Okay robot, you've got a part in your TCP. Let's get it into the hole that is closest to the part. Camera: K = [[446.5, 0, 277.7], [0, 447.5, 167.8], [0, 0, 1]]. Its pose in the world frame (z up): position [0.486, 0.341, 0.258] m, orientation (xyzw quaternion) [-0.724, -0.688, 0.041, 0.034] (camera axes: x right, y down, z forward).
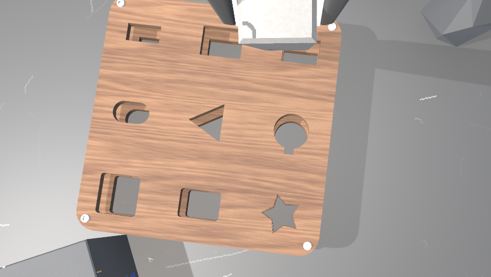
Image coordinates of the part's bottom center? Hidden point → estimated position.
[286, 35]
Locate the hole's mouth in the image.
[300, 51]
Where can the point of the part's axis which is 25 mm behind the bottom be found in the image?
[285, 32]
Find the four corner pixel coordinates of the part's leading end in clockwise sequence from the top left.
[268, 23], [305, 23], [305, 47], [268, 47]
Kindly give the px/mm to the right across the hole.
1.9
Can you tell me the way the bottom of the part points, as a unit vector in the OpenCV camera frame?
[0.04, -0.24, 0.97]
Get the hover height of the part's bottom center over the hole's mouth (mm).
31.7
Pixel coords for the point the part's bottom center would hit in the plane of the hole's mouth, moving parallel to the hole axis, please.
[286, 60]
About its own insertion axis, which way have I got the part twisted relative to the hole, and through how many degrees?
Counterclockwise, through 7 degrees.
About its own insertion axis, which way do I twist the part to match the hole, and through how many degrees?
Clockwise, through 7 degrees.
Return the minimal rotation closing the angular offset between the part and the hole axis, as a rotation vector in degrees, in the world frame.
[-3, -20, 0]
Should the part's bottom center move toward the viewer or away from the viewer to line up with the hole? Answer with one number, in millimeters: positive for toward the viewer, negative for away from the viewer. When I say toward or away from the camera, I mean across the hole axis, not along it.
-5.4
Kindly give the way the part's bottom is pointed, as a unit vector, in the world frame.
[-0.34, 0.05, -0.94]
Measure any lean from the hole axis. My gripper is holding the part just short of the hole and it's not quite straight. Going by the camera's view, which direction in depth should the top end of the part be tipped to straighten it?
Away from the camera
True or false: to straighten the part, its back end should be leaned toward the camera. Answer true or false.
false
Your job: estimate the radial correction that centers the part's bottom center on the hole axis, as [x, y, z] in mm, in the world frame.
[-4.5, 7.8, 0.0]
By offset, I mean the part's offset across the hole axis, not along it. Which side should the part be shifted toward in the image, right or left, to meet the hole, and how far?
Right, 7.3 mm
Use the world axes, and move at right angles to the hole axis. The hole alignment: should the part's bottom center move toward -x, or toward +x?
-x
